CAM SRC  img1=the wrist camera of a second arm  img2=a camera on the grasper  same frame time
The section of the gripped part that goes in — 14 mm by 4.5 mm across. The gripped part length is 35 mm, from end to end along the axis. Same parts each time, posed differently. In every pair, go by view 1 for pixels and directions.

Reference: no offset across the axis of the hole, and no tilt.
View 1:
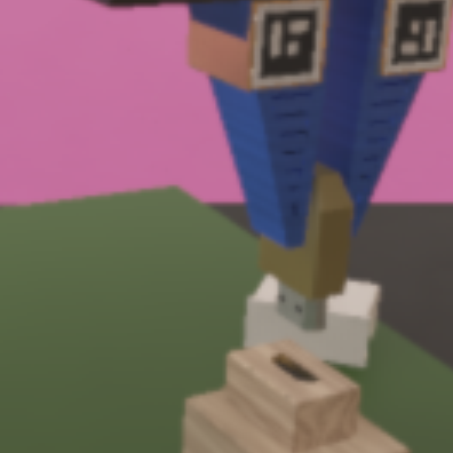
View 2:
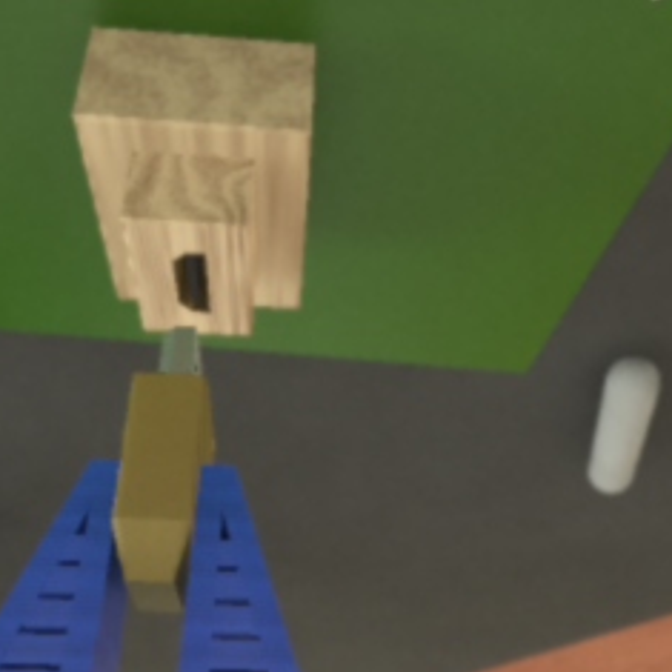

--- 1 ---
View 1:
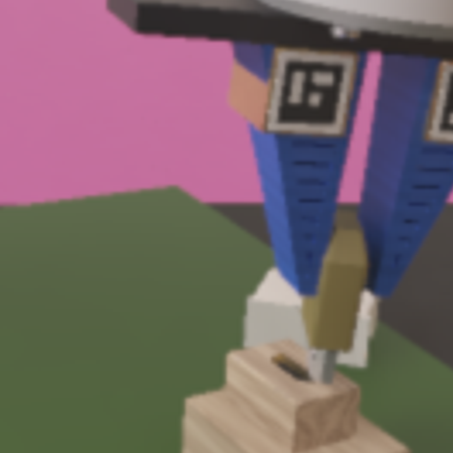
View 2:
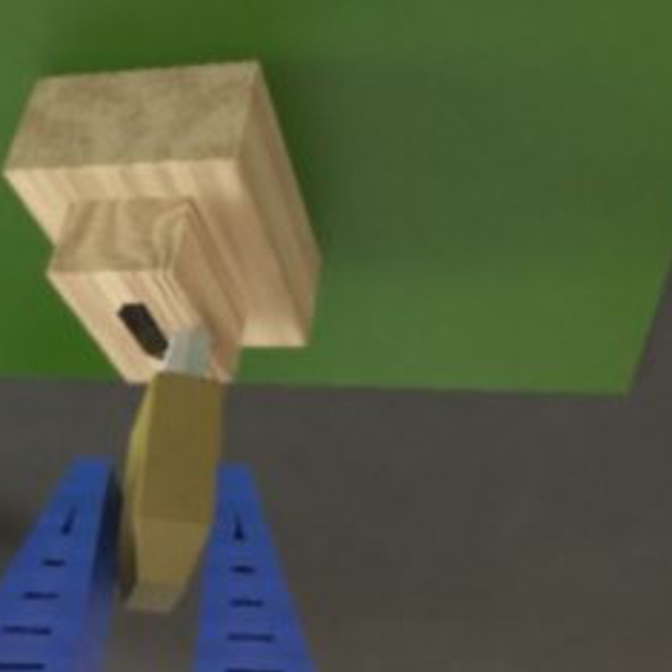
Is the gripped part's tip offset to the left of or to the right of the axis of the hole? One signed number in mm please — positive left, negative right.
-5.5
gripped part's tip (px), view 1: (318, 370)
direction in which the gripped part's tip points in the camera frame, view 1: [-0.13, 0.93, 0.34]
